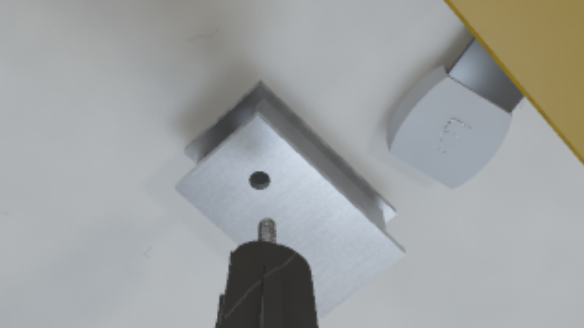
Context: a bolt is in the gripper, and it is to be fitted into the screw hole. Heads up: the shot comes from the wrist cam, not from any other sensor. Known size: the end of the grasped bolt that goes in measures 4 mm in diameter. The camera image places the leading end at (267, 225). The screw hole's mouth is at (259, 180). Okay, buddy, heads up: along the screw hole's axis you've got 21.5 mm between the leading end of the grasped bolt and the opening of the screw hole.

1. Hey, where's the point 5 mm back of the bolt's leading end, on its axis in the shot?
(267, 236)

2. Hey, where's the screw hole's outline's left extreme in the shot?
(249, 180)

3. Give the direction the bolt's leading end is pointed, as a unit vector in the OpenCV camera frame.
[0.03, -0.30, 0.95]

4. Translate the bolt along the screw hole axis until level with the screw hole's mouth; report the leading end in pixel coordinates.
(269, 177)

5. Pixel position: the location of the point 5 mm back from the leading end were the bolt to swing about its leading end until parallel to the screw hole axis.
(266, 238)

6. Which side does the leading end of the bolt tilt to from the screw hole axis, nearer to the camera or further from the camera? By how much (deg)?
5 degrees further

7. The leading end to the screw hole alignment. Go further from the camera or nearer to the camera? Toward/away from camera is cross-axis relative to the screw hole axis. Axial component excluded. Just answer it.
further

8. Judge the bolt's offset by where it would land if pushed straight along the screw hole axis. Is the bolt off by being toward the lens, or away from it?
Toward the lens, 1 mm.

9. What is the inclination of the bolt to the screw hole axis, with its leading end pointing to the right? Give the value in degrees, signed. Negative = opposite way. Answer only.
-1

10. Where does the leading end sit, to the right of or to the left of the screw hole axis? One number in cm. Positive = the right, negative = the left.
+0.2

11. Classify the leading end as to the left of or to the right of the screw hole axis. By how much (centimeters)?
0.2 cm right
